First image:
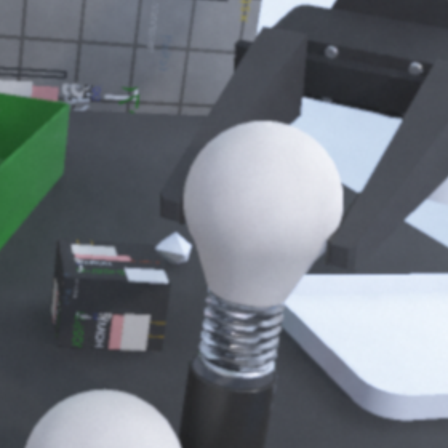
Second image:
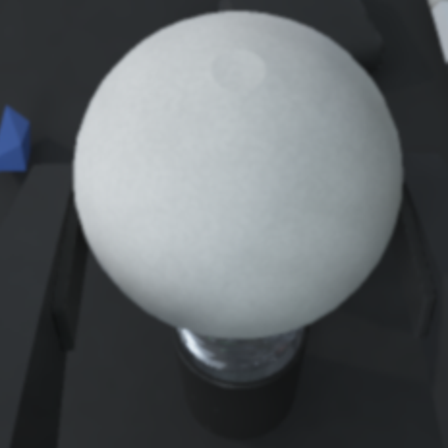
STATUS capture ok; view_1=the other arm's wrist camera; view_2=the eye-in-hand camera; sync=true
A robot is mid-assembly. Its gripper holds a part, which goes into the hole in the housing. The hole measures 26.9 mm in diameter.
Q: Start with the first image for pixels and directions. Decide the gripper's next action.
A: It's lined up and straight, so push it straight in.
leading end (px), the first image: [235, 362]
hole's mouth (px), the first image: [233, 369]
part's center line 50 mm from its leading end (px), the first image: [259, 219]
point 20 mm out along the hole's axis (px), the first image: [242, 314]
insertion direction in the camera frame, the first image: [-0.13, 0.94, 0.32]
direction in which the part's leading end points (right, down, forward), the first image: [-0.13, 0.94, 0.32]
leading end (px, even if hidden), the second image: [238, 318]
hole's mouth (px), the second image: [240, 323]
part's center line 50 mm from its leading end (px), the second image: [238, 196]
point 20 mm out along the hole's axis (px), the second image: [240, 284]
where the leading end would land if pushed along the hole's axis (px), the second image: [238, 323]
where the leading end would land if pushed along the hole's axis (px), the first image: [234, 369]
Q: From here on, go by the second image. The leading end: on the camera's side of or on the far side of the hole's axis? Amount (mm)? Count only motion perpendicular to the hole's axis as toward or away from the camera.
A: 0 mm
